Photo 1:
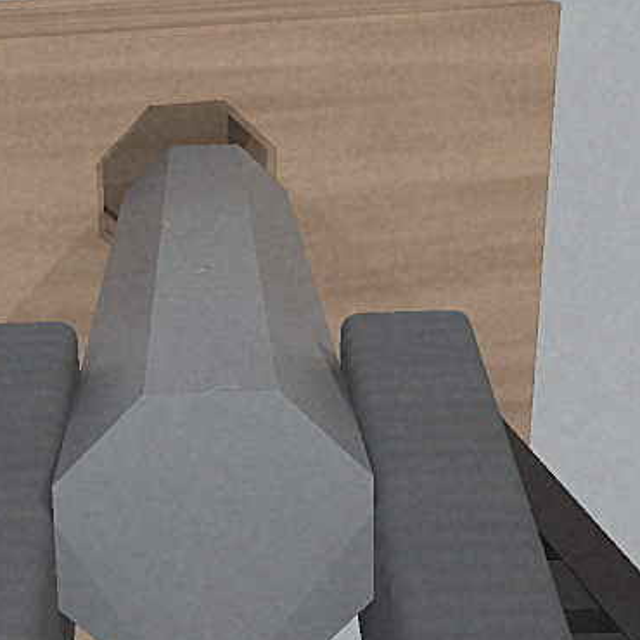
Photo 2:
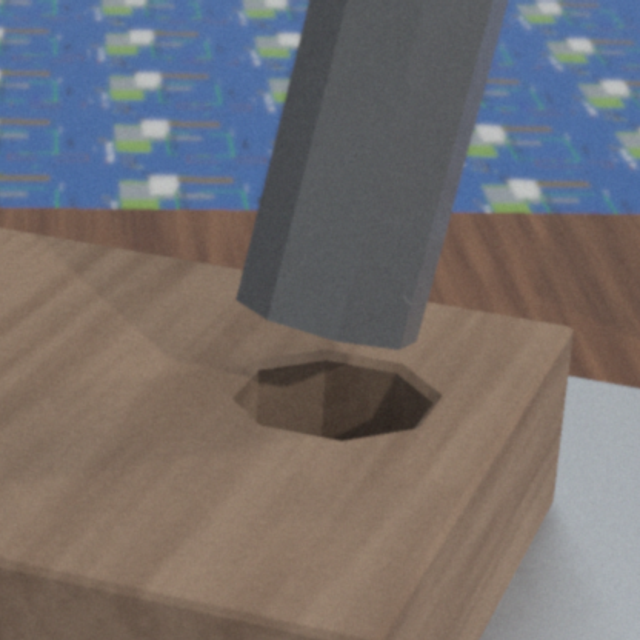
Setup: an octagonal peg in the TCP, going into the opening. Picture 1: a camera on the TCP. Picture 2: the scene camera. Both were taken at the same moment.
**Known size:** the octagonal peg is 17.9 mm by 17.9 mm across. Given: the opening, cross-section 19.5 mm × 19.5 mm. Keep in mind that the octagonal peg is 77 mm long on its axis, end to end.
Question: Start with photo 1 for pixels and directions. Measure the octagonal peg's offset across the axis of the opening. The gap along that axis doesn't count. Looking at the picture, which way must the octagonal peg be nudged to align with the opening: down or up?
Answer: Up
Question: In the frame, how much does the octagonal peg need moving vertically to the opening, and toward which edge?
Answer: 1 mm, toward the top edge
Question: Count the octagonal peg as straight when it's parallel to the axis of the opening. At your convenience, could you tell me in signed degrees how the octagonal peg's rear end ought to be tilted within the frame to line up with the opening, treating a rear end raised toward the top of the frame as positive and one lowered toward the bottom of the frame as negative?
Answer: -7°
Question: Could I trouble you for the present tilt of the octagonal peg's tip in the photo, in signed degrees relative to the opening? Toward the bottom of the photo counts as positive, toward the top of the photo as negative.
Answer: +7°
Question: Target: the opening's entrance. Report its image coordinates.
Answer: (188, 191)
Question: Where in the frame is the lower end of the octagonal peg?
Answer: (206, 224)
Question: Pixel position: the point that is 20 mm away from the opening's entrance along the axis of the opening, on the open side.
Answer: (236, 253)
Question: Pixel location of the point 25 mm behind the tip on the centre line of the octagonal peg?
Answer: (207, 287)
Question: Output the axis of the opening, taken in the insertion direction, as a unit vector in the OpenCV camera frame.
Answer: [-0.27, -0.30, 0.91]
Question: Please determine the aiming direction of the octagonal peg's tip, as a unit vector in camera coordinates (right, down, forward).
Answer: [-0.02, -0.20, 0.98]
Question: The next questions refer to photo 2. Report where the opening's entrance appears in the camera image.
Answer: (333, 393)
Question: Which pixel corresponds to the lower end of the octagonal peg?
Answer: (326, 320)
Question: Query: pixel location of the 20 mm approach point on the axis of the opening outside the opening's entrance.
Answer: (345, 212)
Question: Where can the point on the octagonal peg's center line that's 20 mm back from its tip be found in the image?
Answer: (375, 131)
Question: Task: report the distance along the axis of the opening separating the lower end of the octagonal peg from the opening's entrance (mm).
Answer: 8 mm
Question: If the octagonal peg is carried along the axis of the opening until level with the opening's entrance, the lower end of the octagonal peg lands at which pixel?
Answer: (322, 391)
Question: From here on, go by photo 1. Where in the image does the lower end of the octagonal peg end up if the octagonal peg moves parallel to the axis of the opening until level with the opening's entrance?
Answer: (188, 201)
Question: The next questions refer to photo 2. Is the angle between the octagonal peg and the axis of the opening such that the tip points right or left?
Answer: Left
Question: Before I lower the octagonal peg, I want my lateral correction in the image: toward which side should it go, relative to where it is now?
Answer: The right.
